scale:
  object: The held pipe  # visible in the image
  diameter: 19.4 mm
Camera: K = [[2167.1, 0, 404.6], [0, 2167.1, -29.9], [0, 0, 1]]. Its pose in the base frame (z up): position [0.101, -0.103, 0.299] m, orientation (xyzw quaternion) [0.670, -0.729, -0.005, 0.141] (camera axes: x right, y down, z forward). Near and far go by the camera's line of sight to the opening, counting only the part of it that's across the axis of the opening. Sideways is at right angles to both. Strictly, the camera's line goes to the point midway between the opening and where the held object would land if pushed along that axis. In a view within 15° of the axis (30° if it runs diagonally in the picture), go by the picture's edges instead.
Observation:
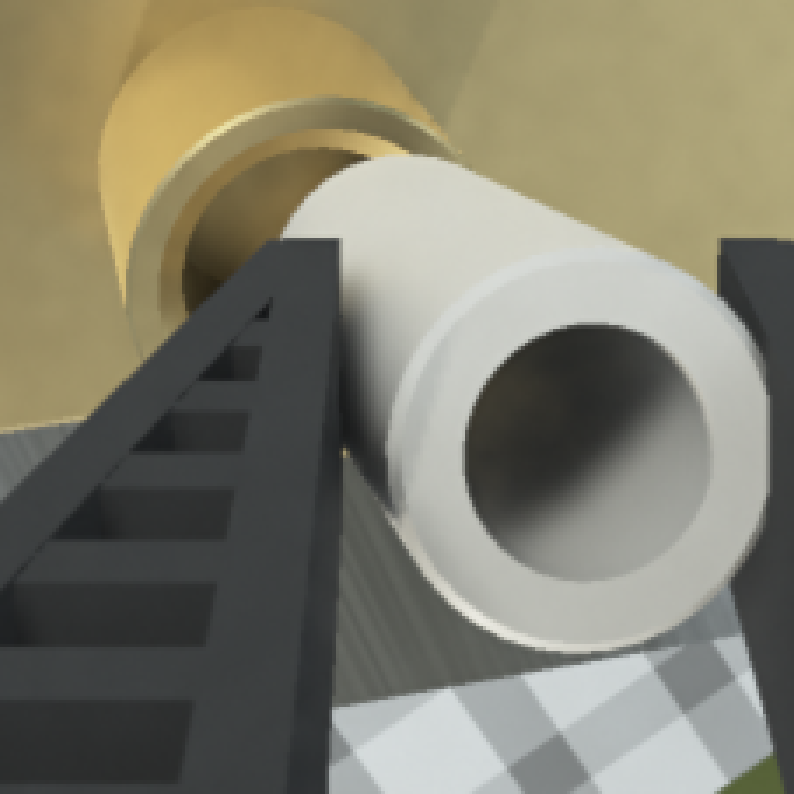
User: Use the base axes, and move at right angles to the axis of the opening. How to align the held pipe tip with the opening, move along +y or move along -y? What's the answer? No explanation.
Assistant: +y

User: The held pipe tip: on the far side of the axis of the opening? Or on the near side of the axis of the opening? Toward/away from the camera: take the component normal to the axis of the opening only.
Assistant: near side

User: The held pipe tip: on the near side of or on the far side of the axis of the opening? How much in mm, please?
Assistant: 0.7 mm to the near side

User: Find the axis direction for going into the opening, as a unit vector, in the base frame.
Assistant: [0.00, 0.00, -1.00]

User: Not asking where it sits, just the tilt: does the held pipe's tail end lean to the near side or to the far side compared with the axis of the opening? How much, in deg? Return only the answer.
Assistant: 11 deg to the near side

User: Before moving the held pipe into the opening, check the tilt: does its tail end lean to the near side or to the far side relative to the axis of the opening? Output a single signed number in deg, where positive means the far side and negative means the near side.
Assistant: -11

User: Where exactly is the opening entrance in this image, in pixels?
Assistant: [318, 283]

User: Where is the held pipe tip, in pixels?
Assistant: [403, 289]

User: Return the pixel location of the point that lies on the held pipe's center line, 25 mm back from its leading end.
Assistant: [472, 349]

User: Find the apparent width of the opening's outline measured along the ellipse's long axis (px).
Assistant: 268

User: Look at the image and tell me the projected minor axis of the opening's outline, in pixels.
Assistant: 248

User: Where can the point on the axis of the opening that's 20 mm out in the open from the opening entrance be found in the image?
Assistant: [365, 382]

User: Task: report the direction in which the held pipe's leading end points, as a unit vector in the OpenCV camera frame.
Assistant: [-0.17, 0.00, 0.99]

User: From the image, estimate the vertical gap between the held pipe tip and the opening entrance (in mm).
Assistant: 10.7

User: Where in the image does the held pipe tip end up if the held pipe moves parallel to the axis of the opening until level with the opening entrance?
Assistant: [376, 242]

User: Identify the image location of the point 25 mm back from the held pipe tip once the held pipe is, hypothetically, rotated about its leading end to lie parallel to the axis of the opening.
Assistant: [485, 427]

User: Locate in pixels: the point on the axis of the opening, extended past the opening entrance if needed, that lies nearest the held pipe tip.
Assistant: [342, 333]
